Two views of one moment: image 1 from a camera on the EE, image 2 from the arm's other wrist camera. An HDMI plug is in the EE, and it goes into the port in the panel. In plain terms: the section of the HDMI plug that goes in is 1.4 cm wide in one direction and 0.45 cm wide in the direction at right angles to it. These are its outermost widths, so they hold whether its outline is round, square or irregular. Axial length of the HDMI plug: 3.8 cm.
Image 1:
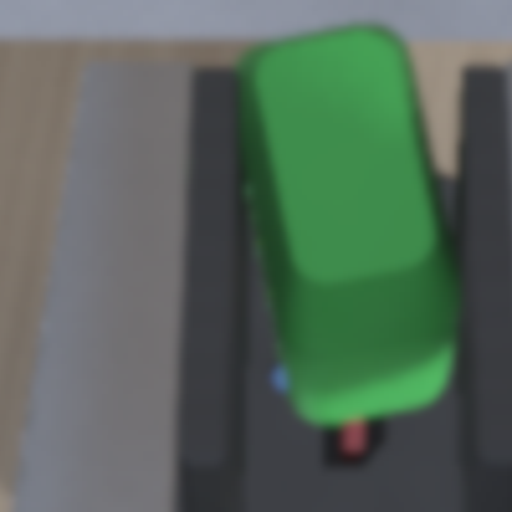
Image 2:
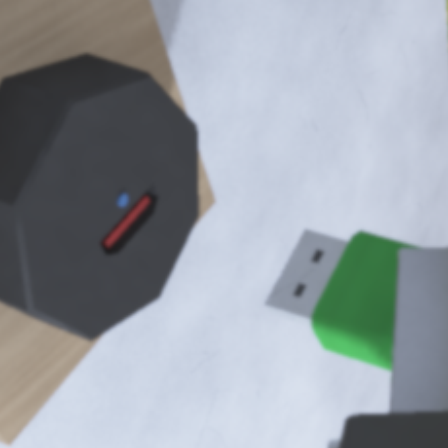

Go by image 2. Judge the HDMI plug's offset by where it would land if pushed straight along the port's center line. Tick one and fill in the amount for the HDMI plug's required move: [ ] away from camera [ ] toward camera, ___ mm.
Away from camera, 1.5 mm
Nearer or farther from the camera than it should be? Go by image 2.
nearer
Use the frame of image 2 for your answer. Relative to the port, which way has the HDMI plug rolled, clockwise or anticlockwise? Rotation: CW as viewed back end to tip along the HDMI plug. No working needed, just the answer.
anticlockwise
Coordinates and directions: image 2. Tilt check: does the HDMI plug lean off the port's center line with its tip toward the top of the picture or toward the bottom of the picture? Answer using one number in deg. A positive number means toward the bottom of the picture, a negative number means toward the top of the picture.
3
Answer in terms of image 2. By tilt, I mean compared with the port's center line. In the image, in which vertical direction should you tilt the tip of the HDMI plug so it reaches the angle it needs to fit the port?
Up
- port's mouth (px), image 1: (354, 378)
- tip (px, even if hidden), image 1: (346, 309)
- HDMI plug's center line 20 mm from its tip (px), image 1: (345, 237)
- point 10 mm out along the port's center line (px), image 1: (359, 357)
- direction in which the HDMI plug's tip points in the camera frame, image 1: [0.00, 0.21, 0.98]
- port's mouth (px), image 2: (131, 222)
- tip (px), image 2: (288, 273)
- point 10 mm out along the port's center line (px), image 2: (183, 241)
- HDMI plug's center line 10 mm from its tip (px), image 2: (346, 290)
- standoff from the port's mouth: 30.0 mm
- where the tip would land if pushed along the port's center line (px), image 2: (128, 215)
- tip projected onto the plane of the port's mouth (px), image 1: (331, 379)
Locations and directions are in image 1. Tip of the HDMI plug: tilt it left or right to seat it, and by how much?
Left by 2°
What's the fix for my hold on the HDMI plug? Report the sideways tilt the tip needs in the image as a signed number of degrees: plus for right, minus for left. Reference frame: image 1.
-2°
